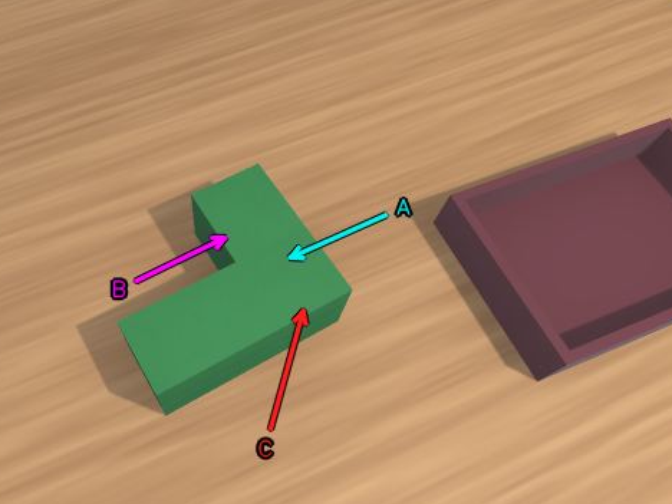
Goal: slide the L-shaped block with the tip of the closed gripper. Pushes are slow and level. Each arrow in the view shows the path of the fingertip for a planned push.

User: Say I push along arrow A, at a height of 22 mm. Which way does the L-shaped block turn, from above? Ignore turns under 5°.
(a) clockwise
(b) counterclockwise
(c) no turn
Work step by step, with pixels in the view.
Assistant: The push goes from (385, 215) to (290, 257).
In the view, it goes mostly left.
The center of mass is at (239, 292). Projected to the push's height, it's at (239, 280).
The push's line passes through the center of mass.
Pushing left, through the center of mass, slides it with almost no turn.
Answer: c
